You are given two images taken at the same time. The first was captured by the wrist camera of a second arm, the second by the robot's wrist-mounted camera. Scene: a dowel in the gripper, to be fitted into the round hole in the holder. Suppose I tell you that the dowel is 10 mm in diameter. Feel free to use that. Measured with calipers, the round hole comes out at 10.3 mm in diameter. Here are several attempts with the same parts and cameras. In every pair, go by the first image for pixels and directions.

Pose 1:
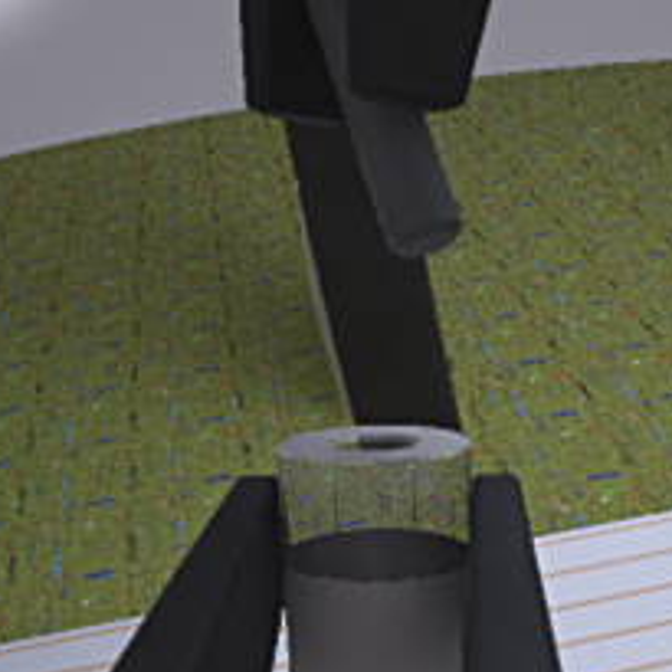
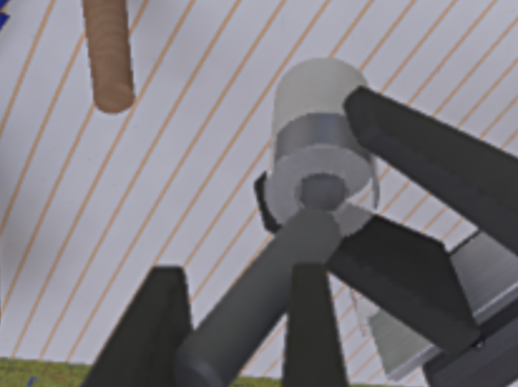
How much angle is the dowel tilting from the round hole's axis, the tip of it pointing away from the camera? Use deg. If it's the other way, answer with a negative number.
-20.2
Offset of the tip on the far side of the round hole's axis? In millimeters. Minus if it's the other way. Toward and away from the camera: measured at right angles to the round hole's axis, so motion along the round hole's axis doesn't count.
6.3
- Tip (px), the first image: (429, 244)
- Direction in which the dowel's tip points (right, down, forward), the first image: [0.32, 0.95, -0.03]

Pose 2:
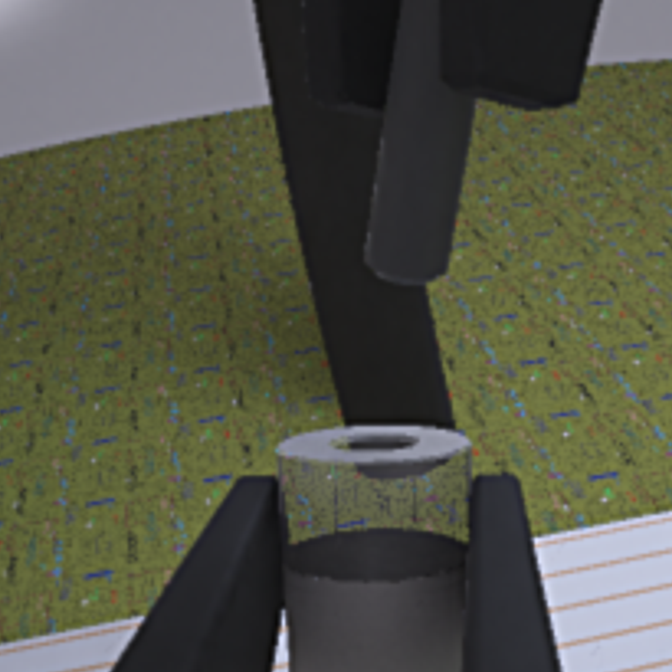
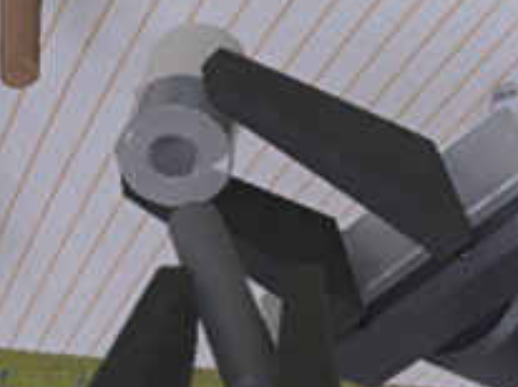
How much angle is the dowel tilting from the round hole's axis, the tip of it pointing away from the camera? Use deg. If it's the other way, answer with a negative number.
19.2
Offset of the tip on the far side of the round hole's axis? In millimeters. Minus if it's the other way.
-4.9
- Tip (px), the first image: (405, 273)
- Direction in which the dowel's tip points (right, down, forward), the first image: [-0.17, 0.80, 0.57]

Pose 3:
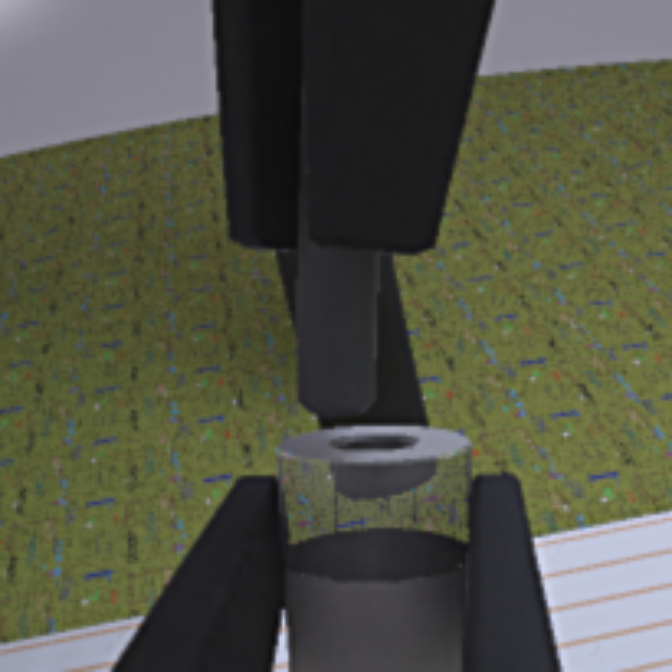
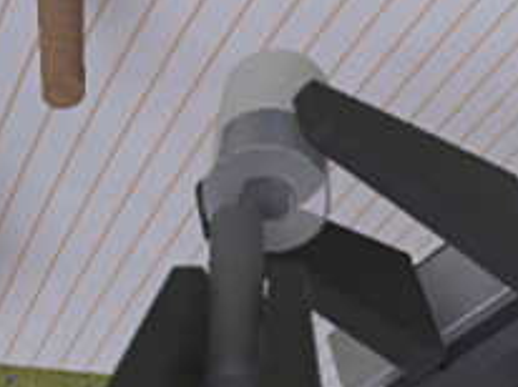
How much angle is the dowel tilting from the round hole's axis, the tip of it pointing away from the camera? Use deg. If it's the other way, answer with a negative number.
3.4
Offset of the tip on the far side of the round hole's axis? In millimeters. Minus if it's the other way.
3.1
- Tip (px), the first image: (335, 409)
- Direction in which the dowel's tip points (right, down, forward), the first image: [-0.05, 0.94, 0.34]
